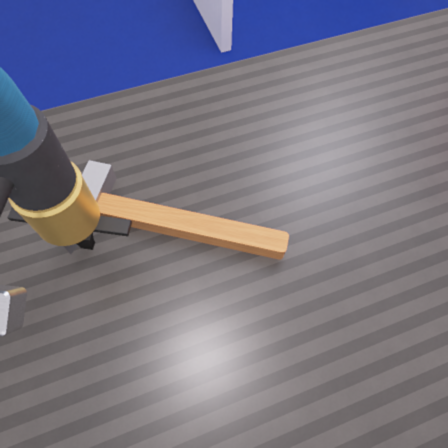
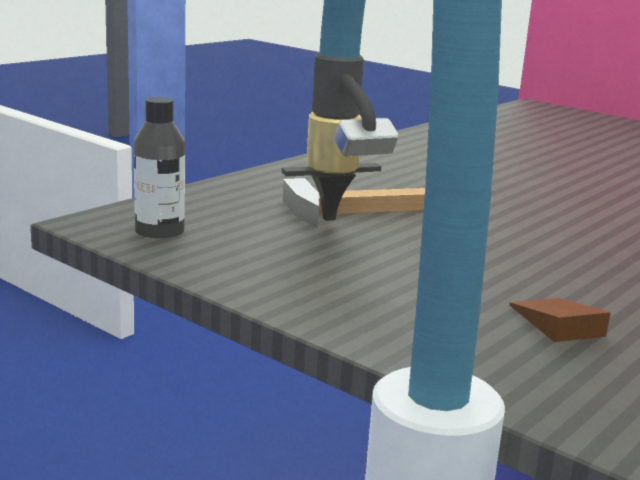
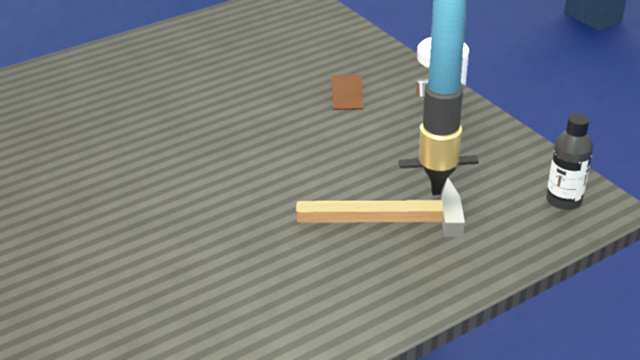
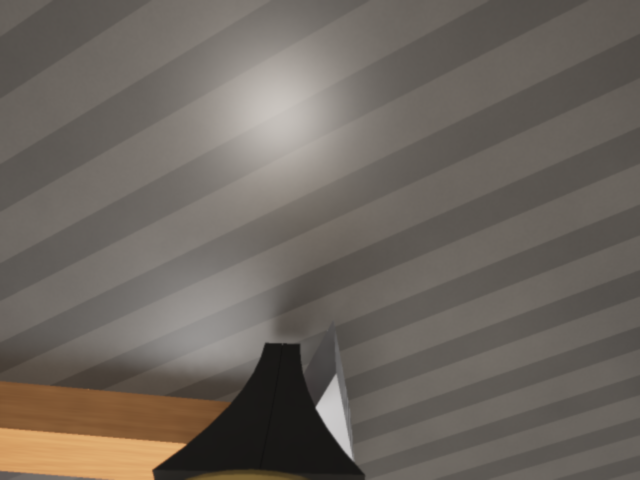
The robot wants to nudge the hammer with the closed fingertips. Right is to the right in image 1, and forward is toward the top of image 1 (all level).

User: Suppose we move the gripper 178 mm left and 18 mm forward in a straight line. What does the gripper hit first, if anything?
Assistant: The hammer
